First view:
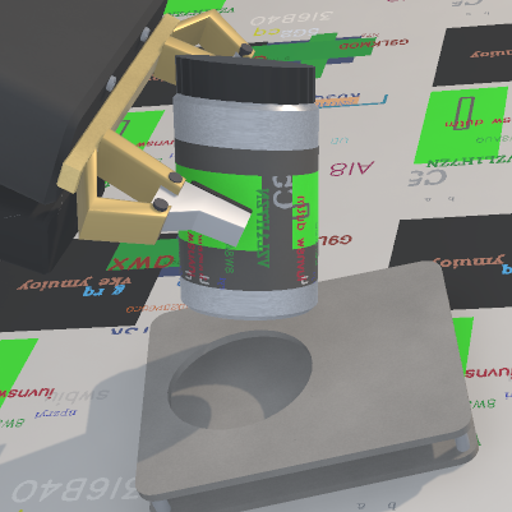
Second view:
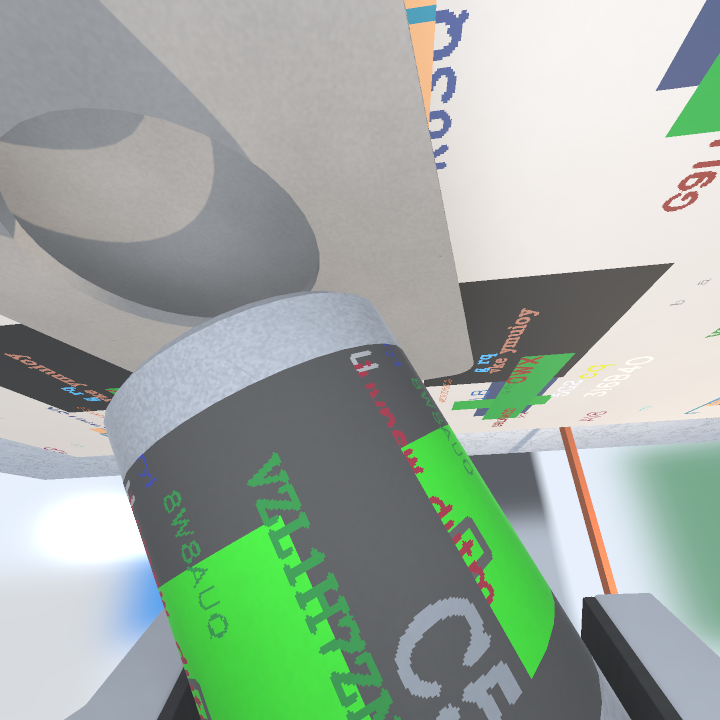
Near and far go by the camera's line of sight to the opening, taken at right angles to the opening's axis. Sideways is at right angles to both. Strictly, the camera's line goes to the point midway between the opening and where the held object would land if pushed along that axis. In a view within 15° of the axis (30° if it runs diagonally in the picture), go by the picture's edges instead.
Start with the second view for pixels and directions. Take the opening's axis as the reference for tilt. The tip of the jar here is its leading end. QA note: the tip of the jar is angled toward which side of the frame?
Left

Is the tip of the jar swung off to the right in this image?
No.

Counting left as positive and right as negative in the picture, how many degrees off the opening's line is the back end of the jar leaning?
-27°

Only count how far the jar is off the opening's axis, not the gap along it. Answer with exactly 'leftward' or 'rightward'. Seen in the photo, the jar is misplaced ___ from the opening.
rightward

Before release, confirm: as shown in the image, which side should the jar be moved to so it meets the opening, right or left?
Left

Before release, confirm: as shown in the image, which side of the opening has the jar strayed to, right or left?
Right
